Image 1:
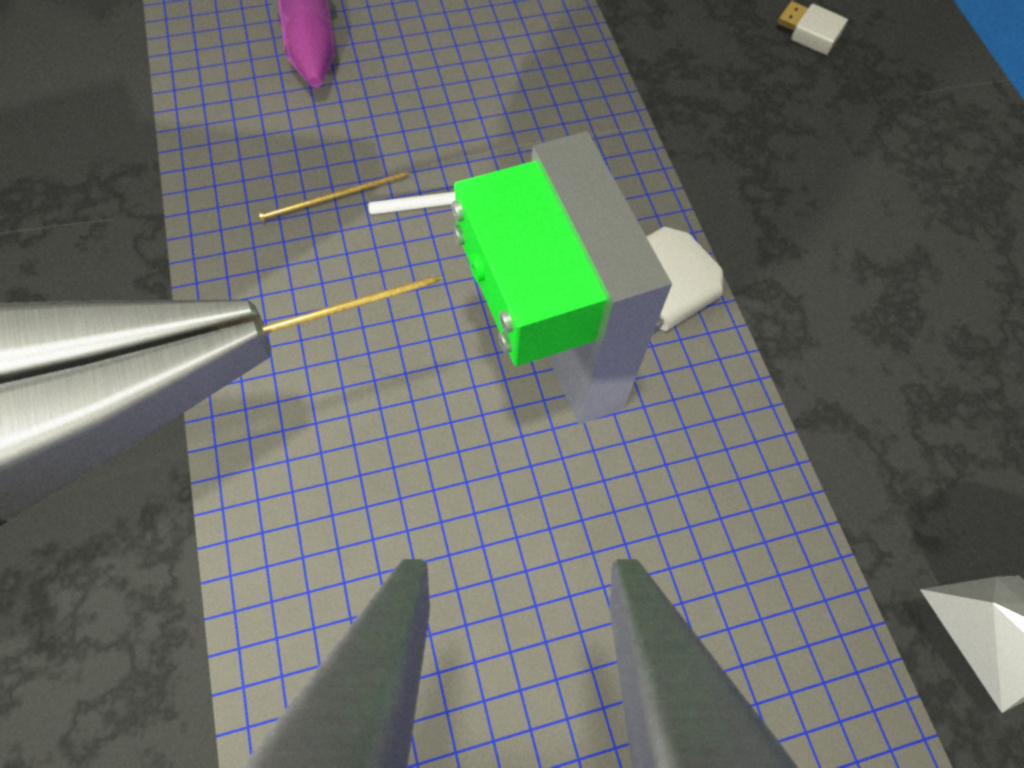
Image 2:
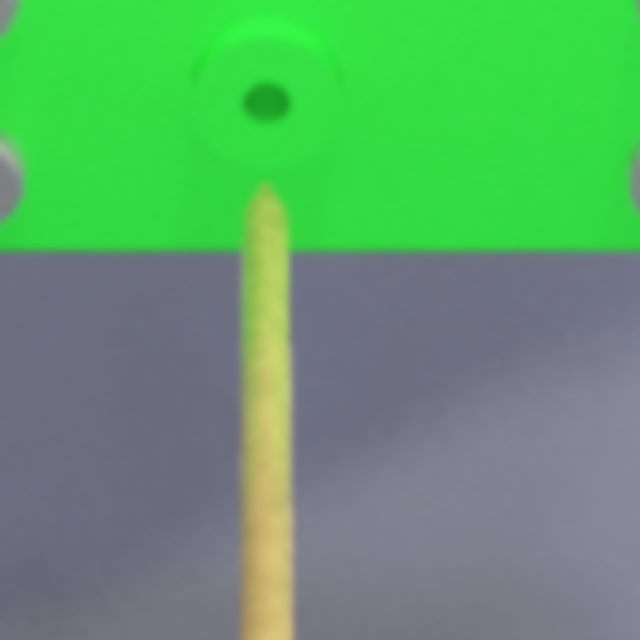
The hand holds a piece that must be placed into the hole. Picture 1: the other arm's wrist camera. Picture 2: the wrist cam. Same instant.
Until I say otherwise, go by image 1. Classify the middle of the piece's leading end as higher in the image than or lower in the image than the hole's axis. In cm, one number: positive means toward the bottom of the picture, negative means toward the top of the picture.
-0.01
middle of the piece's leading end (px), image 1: [443, 277]
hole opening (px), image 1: [473, 268]
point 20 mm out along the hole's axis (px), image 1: [404, 289]
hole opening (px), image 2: [266, 103]
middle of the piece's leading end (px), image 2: [265, 185]
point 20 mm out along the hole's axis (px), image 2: [266, 304]
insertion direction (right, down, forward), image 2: [0.00, -0.41, 0.91]
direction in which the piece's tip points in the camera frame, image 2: [0.00, -0.41, 0.91]
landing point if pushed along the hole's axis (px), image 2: [265, 101]
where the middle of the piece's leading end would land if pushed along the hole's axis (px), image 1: [473, 268]
